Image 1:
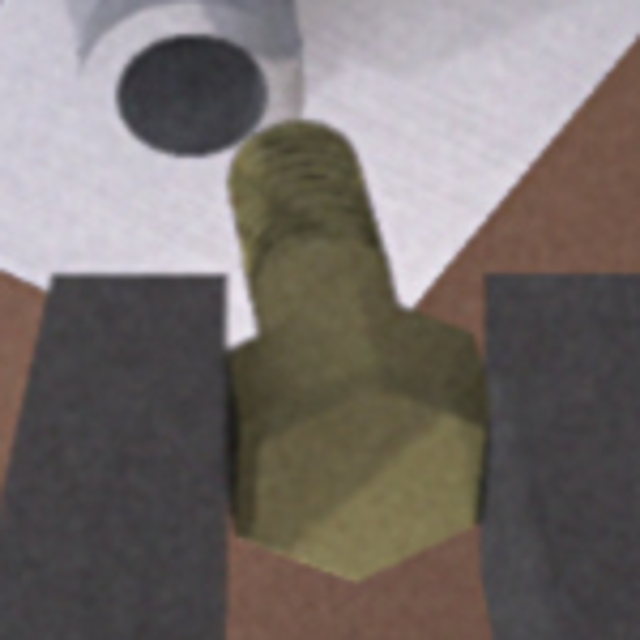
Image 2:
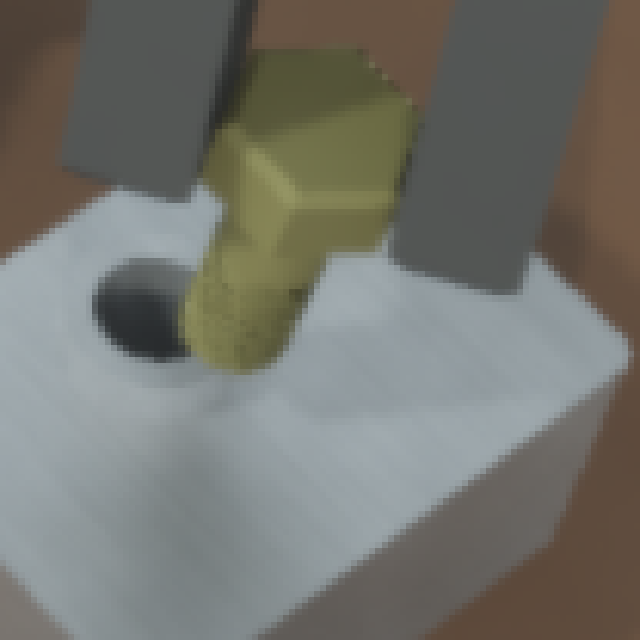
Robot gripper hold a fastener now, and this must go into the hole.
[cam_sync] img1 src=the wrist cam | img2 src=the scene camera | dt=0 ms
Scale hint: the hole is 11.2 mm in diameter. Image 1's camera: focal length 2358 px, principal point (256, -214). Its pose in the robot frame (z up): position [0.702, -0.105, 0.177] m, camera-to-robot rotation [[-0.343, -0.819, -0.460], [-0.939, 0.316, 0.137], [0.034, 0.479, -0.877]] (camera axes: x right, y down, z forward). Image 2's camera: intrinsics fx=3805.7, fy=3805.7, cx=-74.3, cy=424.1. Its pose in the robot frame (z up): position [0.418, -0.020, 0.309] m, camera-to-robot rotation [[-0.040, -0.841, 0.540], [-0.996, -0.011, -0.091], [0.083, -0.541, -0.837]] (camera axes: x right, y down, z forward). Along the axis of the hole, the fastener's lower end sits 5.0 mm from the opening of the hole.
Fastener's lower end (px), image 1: (293, 171)
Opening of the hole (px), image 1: (192, 96)
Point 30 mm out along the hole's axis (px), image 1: (196, 385)
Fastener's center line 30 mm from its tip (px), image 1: (365, 474)
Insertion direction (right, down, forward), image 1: [-0.03, -0.48, 0.88]
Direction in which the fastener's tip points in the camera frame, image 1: [-0.13, -0.47, 0.87]
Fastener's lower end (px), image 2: (232, 328)
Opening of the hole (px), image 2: (155, 309)
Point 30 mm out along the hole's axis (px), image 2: (205, 99)
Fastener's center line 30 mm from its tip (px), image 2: (325, 126)
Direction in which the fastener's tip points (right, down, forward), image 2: [-0.18, 0.51, 0.84]
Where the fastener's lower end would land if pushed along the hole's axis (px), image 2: (224, 361)
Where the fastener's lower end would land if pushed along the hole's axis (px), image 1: (289, 129)

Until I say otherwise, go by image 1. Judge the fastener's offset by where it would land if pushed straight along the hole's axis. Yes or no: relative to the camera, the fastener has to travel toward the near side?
Yes

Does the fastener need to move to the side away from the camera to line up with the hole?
No

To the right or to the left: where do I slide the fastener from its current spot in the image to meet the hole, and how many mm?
To the left, 7.0 mm

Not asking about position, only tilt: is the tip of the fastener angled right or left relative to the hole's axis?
Left

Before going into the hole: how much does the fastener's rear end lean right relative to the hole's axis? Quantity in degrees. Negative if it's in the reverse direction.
6
